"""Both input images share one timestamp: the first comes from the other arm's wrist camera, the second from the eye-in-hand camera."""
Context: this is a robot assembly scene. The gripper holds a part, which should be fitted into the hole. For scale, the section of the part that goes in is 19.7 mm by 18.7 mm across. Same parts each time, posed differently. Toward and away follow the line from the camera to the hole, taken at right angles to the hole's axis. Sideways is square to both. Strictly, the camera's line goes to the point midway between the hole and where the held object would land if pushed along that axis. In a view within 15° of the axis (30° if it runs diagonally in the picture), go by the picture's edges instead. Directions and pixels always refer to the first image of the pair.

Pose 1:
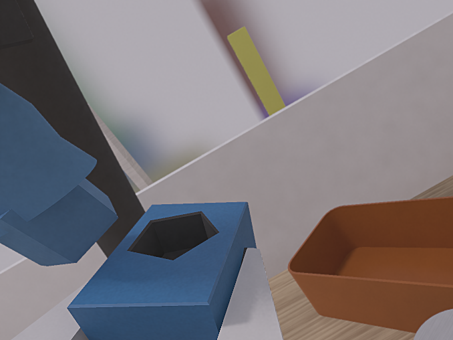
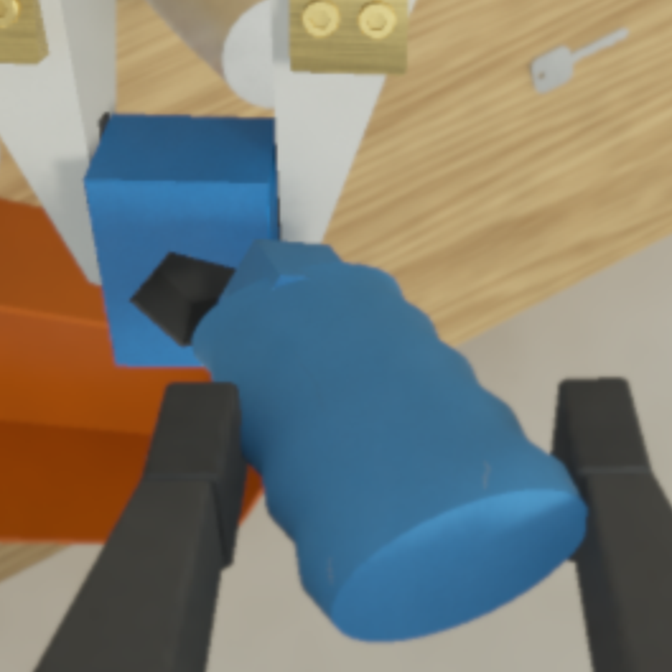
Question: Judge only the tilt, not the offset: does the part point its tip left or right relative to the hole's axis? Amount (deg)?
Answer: right, 25.8°
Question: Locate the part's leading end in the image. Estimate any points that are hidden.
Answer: (84, 234)

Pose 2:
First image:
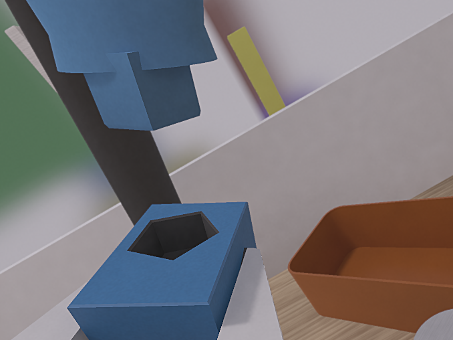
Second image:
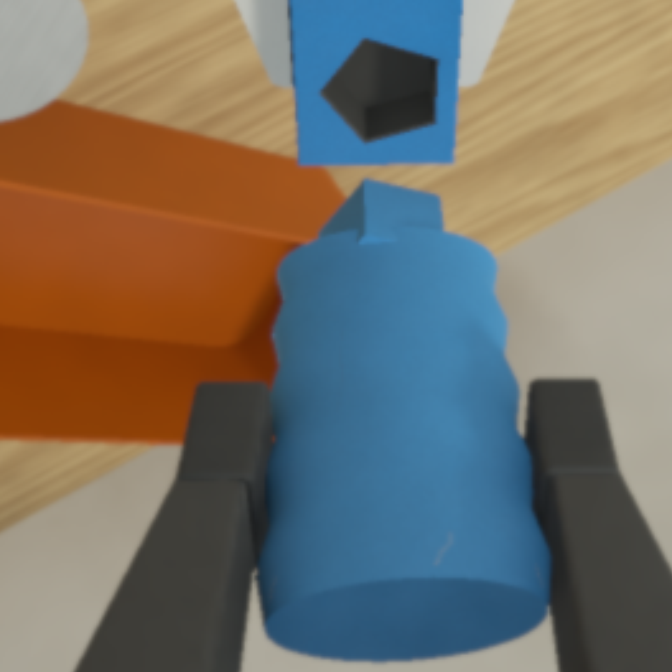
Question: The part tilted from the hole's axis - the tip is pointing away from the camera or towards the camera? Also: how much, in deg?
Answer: towards, 0.2°
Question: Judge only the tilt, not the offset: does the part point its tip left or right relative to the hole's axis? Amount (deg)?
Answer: right, 0.4°
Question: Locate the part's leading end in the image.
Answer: (156, 118)
